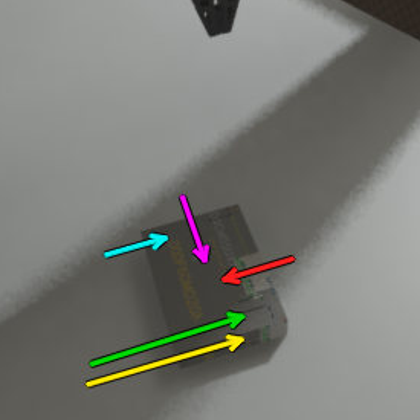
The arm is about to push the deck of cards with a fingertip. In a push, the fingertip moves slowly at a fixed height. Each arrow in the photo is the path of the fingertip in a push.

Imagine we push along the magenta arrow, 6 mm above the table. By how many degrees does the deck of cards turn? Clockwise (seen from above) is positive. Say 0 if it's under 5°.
0
